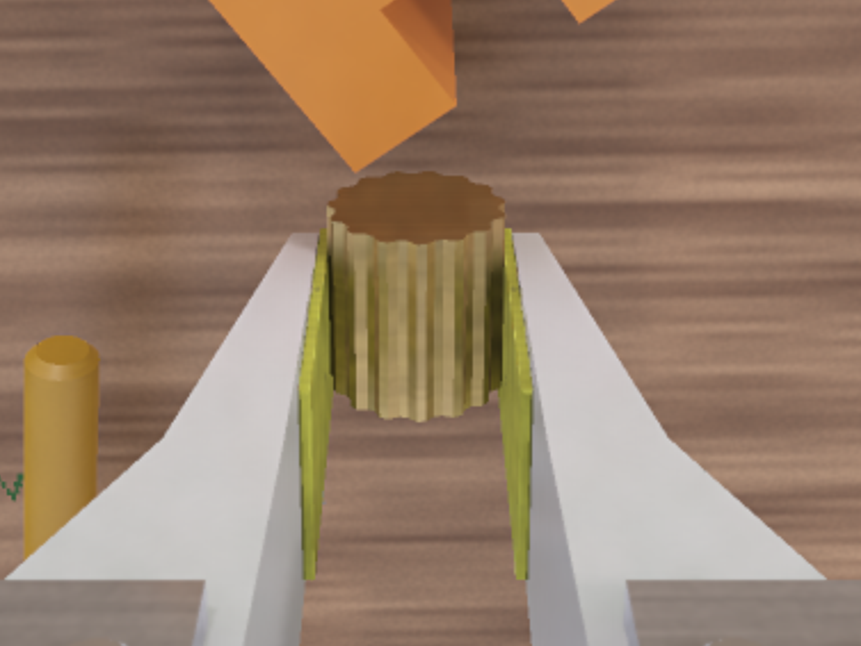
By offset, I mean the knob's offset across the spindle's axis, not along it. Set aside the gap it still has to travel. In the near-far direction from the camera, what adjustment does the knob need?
Move it farther from the camera.
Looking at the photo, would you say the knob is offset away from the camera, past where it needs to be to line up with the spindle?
No
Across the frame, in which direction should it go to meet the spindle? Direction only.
left
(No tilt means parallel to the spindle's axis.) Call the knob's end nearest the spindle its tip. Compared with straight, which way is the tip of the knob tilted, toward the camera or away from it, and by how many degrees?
Toward the camera, 5°
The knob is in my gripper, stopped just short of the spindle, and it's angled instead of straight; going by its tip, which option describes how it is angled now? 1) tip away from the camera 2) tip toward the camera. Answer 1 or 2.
2
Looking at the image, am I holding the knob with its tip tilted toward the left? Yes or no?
No
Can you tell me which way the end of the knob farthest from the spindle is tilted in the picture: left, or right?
Left
